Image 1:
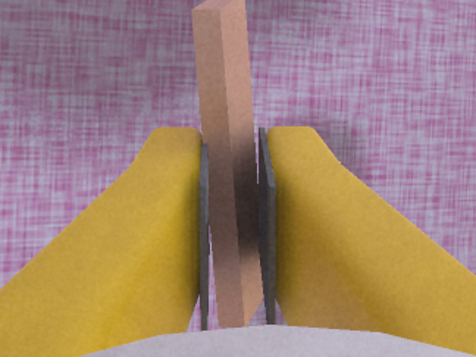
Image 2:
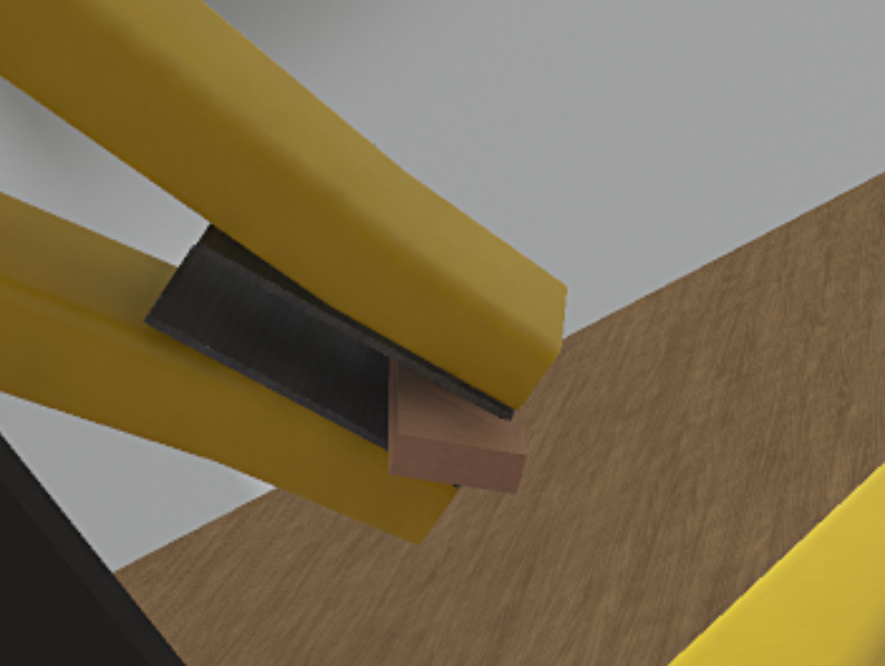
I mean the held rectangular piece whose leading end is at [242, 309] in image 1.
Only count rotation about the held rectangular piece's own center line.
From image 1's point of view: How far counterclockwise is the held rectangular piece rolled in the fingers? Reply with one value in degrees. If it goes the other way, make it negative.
-18.2
